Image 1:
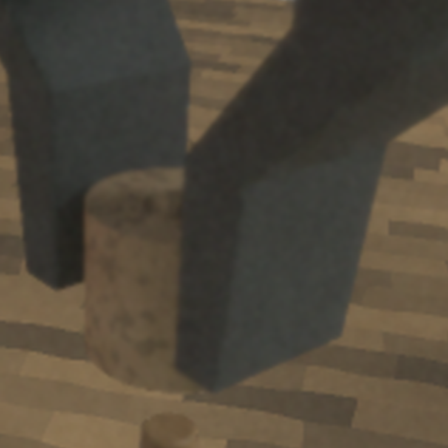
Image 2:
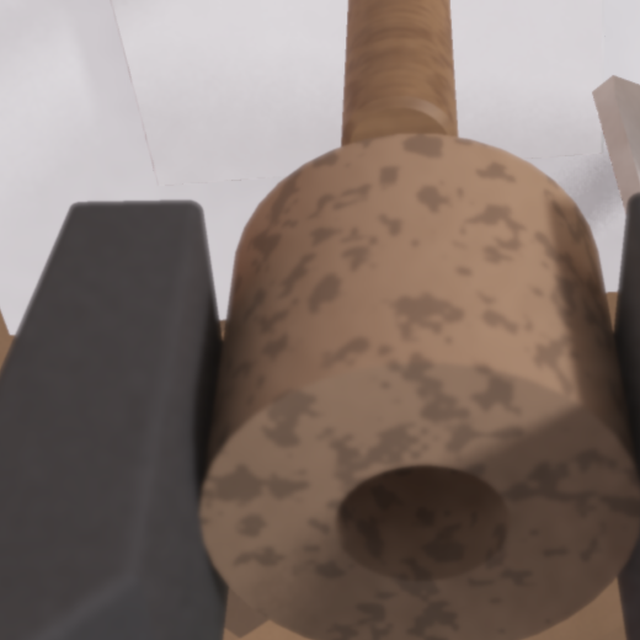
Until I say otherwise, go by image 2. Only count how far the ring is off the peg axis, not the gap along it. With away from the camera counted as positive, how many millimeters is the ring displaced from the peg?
0.8 mm
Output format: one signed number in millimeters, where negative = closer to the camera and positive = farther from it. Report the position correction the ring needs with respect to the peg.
-0.8
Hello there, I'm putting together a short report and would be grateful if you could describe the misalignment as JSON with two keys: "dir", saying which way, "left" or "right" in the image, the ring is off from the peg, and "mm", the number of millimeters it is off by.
{"dir": "right", "mm": 0.9}
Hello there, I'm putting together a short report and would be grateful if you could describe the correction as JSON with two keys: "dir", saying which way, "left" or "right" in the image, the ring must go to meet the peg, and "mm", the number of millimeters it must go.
{"dir": "left", "mm": 0.9}
